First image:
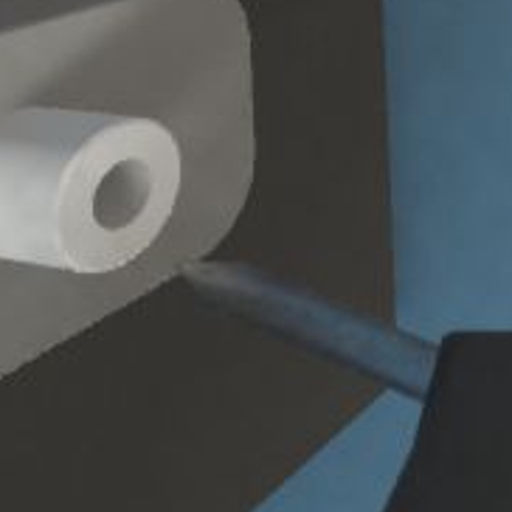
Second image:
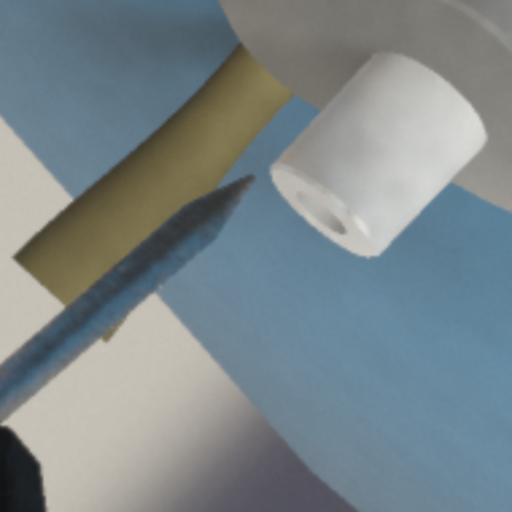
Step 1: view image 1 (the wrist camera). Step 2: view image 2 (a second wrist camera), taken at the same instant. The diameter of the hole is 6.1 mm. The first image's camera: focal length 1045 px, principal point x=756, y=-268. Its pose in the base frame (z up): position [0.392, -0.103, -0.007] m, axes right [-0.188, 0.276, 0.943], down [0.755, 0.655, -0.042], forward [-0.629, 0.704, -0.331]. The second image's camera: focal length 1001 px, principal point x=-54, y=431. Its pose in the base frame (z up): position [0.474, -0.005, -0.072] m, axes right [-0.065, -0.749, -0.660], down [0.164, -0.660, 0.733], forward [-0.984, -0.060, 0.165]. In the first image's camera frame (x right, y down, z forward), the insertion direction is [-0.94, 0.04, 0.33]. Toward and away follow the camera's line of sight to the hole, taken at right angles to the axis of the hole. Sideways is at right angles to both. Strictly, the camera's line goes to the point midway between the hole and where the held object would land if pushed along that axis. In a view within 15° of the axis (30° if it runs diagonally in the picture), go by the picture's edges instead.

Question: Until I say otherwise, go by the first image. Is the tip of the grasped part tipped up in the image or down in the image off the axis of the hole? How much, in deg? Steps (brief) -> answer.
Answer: Tip at x=177, y=264
20 mm back along its center line: x=349, y=338
If it were straight, that would be at x=351, y=293
The difference has a component of 47.1 px down in the image
At about 13.48 px/mm, that's 47.1 / 13.48 = 3.5 mm
Its tail end leans asin(3.5 / 20) = 10° that way, so its tip points up in the image
So: up, 10 deg
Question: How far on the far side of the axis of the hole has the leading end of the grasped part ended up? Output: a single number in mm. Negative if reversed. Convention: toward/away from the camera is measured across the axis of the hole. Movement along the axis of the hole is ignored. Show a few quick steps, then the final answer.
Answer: The first image: tip at x=177, y=264, hole at x=123, y=193
The second image: tip at x=253, y=176, hole at x=321, y=213
Let g be the gap along the axis, d the offset away from the first image's camera, and s the offset downward in the first image
s ≈ 4.9 mm
In the first image it looks 6.6 mm out along the axis: 0.68 g + 0.74 d - 0.02 s = 6.6
In the second image it looks 1.3 mm out along the axis: 0.98 g - 0.22 s = 1.3
Solving: g = 2.4 mm, d = 6.8 mm
So: 6.8
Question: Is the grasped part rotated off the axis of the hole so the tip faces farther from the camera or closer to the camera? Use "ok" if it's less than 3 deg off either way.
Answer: closer
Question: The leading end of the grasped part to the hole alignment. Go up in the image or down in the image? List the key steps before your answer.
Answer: Tip at x=177, y=264, hole at x=123, y=193
Gap along the axis ≈ 2.5 mm
Pushed straight in, it lands at x=157, y=260
Its miss has a component of 62.3 px down in the image
Scale that way ≈ 12.59 px/mm
Offset = 62.3 / 12.59 = 4.9 mm
So: up
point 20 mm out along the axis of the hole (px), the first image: x=297, y=218
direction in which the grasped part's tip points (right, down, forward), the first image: [-0.93, -0.16, 0.32]
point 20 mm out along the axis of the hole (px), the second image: x=174, y=370
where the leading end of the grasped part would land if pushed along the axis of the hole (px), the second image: x=272, y=155
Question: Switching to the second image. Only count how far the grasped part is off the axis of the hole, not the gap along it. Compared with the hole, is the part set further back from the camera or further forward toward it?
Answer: Further forward
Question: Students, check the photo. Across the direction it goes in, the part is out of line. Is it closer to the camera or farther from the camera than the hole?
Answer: Closer
